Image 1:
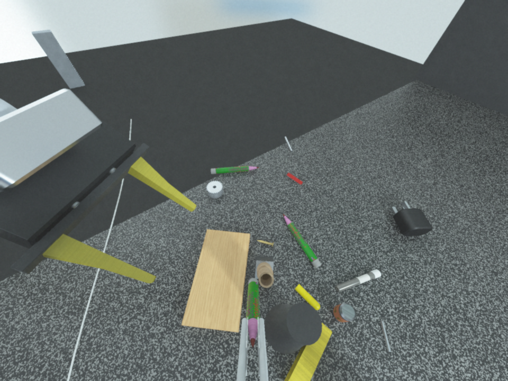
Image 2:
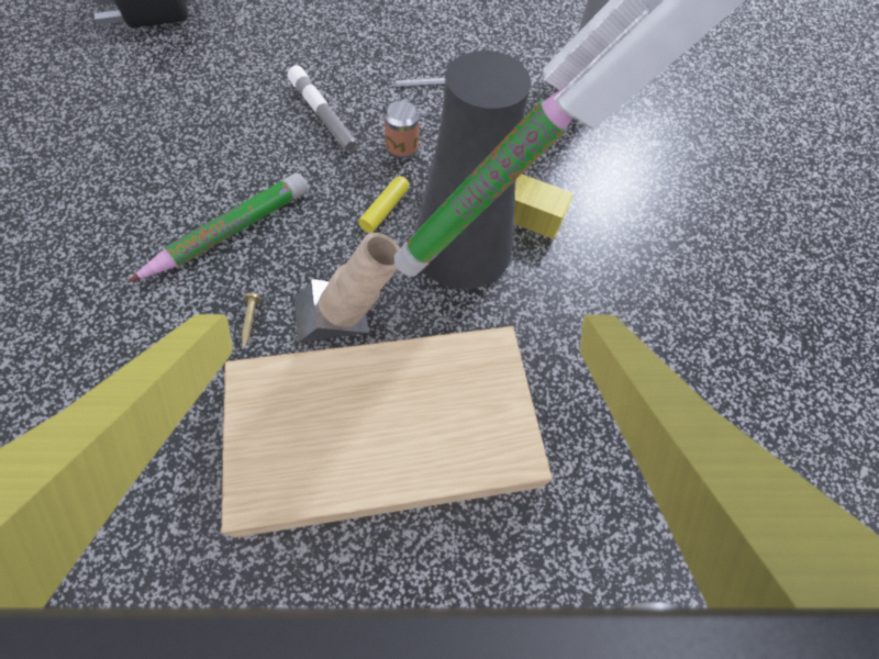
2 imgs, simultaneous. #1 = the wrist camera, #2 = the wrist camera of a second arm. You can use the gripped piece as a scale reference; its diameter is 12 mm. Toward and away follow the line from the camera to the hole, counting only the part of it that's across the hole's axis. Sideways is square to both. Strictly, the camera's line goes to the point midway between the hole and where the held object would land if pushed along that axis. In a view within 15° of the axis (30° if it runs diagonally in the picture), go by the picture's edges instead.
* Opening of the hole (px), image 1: (266, 279)
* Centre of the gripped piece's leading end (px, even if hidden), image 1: (253, 282)
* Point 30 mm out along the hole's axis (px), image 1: (267, 287)
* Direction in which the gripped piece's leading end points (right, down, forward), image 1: [0.00, 0.06, 1.00]
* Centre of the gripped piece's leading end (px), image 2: (405, 265)
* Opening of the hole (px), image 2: (383, 251)
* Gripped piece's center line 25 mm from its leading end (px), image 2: (441, 228)
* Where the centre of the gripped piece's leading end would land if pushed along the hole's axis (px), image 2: (390, 283)
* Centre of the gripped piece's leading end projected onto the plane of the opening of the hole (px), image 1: (253, 279)
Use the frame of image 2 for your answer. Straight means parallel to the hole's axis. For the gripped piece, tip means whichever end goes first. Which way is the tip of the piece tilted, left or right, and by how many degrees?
Left, 4 degrees
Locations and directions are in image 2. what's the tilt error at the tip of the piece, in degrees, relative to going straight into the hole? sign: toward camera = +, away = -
+3°
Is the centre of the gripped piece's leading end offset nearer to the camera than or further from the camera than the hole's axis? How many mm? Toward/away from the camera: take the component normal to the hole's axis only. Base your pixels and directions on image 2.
12.8 mm nearer
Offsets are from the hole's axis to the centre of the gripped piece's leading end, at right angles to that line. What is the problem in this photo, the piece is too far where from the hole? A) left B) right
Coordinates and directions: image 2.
B
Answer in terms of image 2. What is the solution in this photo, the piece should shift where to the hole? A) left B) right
A
